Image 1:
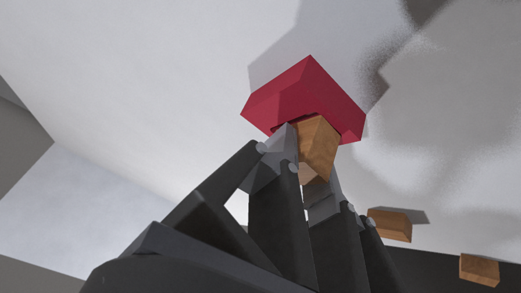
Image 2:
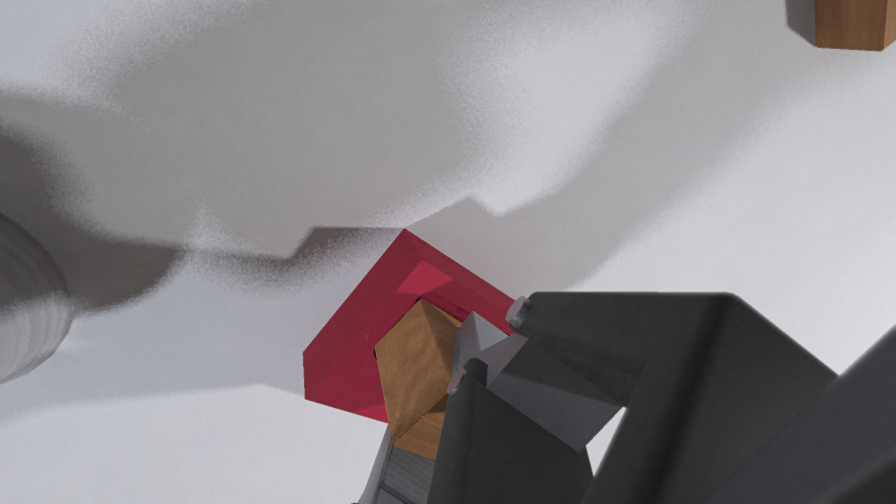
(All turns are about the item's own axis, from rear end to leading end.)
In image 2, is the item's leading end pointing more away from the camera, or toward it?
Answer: Away
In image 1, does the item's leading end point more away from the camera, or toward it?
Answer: Away
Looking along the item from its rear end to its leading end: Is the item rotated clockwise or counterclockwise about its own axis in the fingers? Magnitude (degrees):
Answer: 6.3 degrees clockwise
